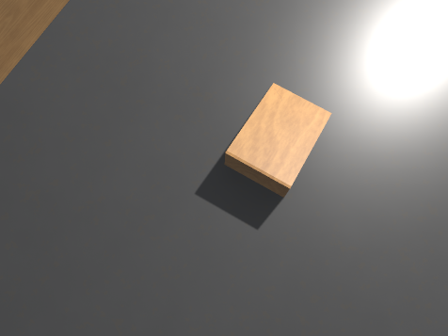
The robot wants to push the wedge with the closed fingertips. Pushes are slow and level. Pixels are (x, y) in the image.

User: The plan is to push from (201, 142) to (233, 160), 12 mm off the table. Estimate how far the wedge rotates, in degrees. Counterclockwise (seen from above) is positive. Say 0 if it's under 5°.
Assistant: 25
